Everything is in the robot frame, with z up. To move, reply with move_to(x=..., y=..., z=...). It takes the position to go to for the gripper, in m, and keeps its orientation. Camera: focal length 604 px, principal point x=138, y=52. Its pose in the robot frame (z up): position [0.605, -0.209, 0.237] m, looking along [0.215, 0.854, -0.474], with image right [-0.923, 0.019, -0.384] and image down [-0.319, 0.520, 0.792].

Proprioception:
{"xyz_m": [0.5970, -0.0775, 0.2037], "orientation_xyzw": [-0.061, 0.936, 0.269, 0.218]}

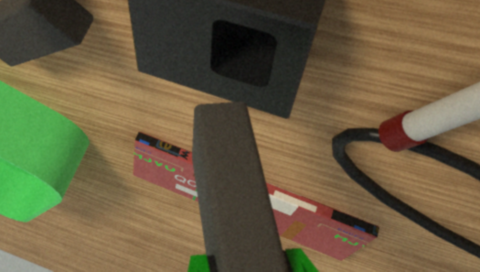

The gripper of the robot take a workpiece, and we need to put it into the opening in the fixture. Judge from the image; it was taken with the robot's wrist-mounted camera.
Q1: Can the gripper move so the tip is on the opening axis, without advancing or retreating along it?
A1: move_to(x=0.5976, y=-0.0871, z=0.2037)

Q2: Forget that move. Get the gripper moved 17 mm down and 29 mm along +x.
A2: move_to(x=0.6260, y=-0.0775, z=0.1867)
